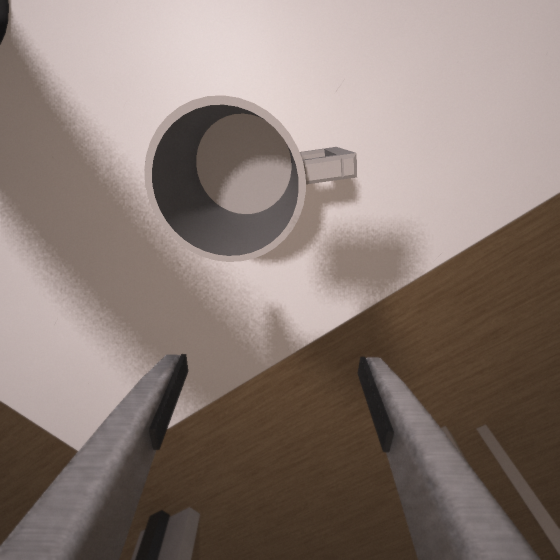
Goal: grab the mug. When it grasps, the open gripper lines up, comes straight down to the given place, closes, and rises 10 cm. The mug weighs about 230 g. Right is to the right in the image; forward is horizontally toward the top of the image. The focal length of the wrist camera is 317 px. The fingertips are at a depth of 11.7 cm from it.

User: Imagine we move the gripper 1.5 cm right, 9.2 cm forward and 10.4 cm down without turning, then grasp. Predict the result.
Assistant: A finger hits the mug on the way in.

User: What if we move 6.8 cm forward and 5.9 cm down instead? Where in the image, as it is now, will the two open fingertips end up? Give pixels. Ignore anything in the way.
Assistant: [202, 152] and [344, 156]

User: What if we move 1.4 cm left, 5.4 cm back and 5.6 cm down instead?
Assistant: [199, 371] and [303, 373]

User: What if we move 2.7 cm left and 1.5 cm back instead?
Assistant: [121, 392] and [284, 394]

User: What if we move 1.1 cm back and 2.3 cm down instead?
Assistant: [204, 347] and [344, 349]

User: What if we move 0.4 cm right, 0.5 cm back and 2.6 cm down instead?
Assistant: [213, 332] and [353, 334]

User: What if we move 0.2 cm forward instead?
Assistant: [187, 357] and [359, 360]

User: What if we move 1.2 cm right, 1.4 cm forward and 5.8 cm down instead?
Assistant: [235, 266] and [358, 268]
